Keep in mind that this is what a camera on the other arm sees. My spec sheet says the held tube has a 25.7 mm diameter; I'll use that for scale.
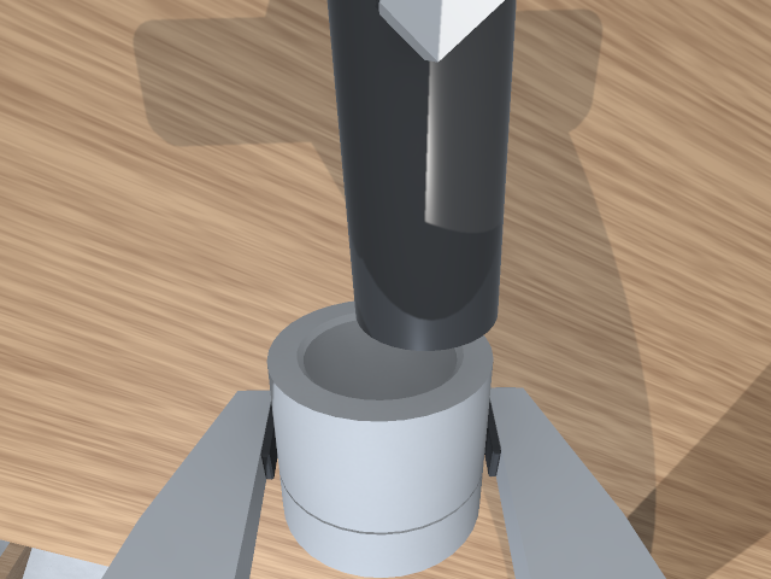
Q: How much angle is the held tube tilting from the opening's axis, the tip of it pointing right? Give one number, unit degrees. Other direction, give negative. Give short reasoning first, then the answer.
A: Tip at (426, 308)
30 mm back along its center line: (423, 145)
If it were straight, that would be at (431, 141)
The difference has a component of 8.3 px left
At about 6.38 px/mm, that's 8.3 / 6.38 = 1.3 mm
Its rear end leans asin(1.3 / 30) = 2° that way, so its tip points right
=> +2
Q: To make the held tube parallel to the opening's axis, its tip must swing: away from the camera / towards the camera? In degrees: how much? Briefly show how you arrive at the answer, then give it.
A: If it were straight, the held tube would be seen about 62° from end-on
It's seen about 58° from end-on
Its rear end leans 62 - 58 = 4° towards the camera, so its tip points away from the camera
=> 4° towards
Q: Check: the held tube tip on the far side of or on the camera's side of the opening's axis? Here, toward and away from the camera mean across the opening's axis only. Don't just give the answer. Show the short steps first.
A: Tip at (426, 308), opening at (380, 349)
Gap along the axis ≈ 13.0 mm
Pushed straight in, it lands at (424, 368)
Its miss has a component of 18.8 px towards the camera
Scale that way ≈ 2.77 px/mm
Offset = 18.8 / 2.77 = 6.8 mm
=> Camera's side
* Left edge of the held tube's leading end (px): (355, 310)
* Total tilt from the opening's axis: 5°
